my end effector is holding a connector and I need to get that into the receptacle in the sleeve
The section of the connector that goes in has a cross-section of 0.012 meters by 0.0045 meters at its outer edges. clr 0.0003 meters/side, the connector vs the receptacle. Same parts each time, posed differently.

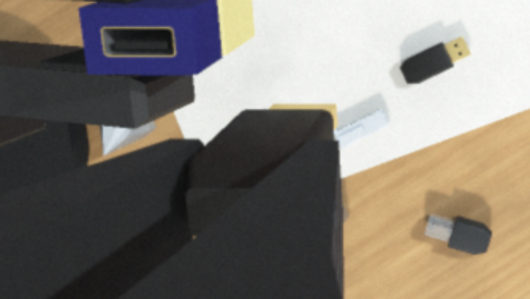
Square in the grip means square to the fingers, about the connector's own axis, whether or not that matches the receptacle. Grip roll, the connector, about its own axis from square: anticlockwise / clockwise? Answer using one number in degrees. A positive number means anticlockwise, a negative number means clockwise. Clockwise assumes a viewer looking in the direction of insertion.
0.0
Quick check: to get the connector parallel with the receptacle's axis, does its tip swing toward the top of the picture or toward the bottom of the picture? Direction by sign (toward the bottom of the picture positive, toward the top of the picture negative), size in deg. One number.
0.0
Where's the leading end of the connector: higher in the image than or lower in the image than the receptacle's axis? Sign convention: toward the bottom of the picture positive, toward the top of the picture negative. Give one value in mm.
14.1
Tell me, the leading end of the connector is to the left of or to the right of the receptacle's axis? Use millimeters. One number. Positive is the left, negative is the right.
-29.6
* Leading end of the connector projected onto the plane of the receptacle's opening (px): [306, 112]

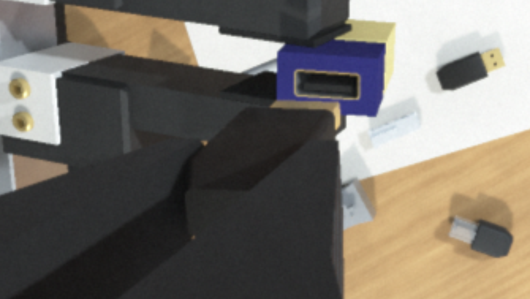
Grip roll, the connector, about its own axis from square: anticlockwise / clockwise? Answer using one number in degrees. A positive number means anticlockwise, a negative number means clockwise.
-1.3
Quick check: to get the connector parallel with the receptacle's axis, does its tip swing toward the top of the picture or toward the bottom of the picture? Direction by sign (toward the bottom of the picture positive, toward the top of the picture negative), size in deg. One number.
-0.1
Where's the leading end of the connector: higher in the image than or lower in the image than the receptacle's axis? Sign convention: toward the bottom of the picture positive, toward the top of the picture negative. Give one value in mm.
1.9
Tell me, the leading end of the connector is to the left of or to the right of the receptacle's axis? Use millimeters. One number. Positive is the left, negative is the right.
1.5
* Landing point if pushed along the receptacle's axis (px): [320, 93]

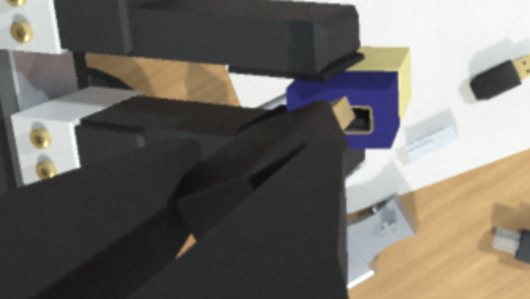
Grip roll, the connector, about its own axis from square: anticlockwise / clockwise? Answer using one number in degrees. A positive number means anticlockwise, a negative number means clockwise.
22.1
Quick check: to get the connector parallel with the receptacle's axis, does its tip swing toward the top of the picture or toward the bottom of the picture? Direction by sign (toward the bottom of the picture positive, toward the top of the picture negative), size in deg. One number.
-2.1
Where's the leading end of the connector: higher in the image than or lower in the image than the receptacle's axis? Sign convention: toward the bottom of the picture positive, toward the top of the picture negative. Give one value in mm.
-2.4
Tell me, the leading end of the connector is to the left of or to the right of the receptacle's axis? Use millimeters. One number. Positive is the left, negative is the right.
1.8
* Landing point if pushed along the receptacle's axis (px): [328, 108]

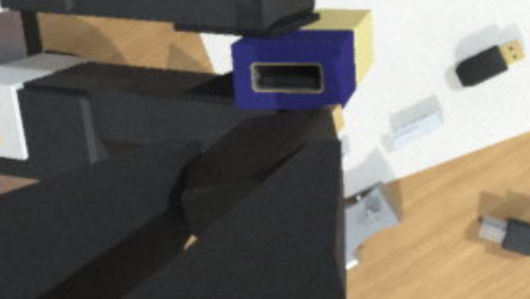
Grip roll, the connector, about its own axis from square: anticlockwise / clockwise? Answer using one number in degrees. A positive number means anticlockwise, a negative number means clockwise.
10.1
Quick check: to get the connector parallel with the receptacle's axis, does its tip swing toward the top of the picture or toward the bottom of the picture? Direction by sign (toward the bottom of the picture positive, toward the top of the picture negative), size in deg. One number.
-3.0
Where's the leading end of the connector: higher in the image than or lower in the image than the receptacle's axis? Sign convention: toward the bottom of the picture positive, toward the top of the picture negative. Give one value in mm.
8.1
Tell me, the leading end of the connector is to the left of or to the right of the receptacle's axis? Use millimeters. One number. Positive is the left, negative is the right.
-4.1
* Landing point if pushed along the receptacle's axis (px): [312, 118]

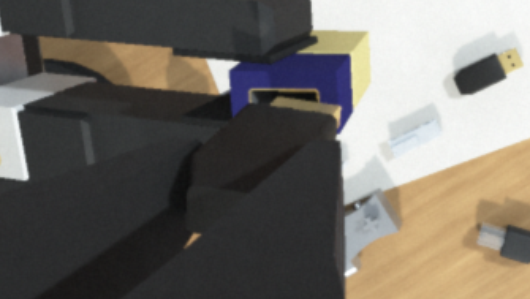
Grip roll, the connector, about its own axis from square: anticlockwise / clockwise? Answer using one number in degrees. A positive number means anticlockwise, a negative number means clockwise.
-8.3
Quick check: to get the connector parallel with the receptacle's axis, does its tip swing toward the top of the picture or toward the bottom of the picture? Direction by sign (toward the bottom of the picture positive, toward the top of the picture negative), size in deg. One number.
0.0
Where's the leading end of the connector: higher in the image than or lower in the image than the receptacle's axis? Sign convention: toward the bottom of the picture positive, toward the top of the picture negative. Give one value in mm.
1.6
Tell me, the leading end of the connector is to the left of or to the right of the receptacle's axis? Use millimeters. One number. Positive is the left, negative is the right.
-4.5
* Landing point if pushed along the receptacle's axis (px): [309, 110]

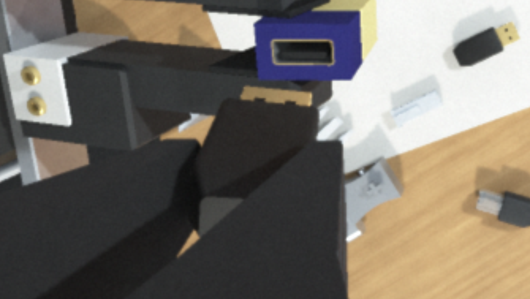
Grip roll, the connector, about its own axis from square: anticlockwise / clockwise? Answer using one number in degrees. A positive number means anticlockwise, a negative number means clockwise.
-10.5
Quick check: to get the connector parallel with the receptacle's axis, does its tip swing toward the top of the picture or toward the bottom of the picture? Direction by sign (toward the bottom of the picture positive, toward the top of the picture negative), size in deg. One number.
4.2
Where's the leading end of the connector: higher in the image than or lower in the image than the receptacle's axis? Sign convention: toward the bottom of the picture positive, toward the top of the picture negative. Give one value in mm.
3.1
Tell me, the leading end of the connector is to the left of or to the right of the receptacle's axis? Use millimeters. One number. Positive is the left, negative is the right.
-0.7
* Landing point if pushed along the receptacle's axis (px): [307, 66]

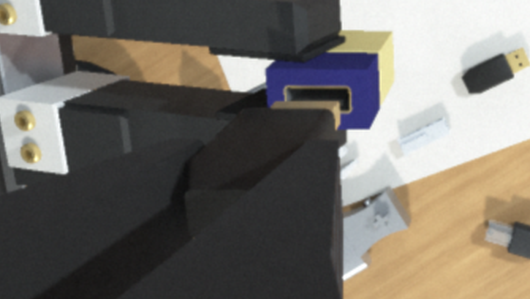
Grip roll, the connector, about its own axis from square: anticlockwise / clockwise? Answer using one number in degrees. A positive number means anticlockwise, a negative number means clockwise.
0.0
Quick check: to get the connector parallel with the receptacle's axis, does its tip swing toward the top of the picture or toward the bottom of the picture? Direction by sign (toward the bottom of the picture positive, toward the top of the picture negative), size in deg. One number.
0.0
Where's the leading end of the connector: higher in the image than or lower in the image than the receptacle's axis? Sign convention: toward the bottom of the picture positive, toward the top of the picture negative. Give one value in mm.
0.0
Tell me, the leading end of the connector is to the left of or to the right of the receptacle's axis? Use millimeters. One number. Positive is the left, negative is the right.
0.0
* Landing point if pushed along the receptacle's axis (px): [318, 99]

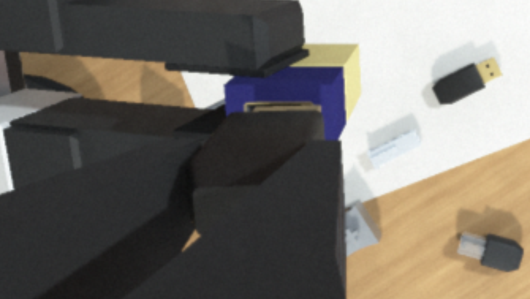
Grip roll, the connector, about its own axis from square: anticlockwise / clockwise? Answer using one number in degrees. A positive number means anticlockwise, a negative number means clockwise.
0.1
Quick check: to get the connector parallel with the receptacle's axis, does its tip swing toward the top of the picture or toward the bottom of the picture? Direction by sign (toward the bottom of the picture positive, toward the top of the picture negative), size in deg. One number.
-1.2
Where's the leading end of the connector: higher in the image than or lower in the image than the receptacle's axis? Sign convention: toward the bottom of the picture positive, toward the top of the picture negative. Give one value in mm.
-0.3
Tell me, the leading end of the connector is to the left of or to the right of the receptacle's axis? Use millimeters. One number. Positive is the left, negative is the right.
-2.0
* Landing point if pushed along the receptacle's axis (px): [290, 114]
